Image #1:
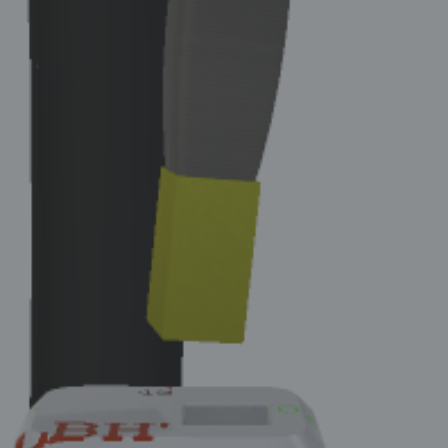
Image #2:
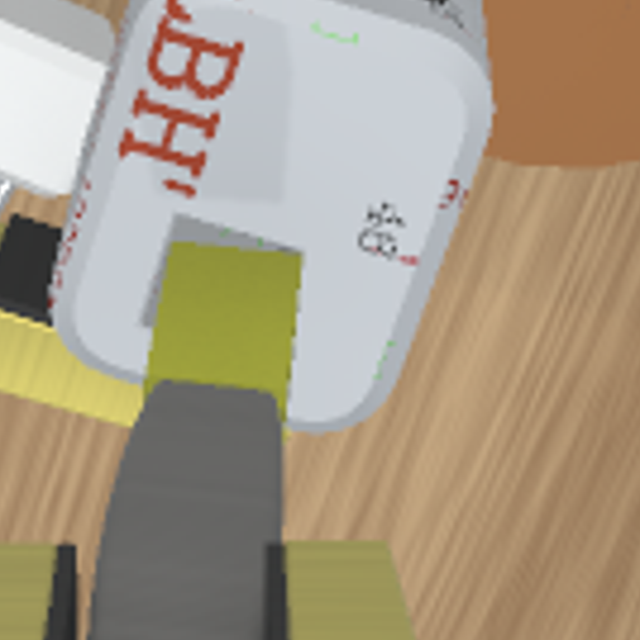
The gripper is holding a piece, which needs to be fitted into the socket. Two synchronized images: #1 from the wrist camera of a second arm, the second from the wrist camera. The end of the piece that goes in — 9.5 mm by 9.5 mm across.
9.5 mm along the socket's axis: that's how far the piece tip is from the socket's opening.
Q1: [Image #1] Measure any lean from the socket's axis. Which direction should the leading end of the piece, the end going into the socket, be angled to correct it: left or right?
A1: right
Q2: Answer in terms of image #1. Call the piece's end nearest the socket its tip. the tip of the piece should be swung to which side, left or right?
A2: right
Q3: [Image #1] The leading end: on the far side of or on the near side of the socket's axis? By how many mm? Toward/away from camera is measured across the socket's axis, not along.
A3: 0 mm
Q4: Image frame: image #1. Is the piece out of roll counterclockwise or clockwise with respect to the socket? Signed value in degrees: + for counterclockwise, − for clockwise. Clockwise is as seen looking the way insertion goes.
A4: 13
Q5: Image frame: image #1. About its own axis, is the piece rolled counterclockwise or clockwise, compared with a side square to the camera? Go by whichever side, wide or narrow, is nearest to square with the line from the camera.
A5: Counterclockwise
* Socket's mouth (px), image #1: x=227, y=413
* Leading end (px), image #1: x=193, y=332
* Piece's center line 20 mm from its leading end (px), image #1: x=211, y=161
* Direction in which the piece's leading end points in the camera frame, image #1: [-0.10, 0.99, 0.14]
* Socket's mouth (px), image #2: x=219, y=290
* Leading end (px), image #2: x=232, y=300
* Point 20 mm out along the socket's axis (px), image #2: x=207, y=411
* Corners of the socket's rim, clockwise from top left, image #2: x=176, y=216, x=301, y=253, x=262, y=363, x=139, y=326
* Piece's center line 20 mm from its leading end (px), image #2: x=208, y=453
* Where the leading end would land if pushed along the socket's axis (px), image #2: x=237, y=247
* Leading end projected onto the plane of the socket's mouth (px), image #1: x=193, y=412
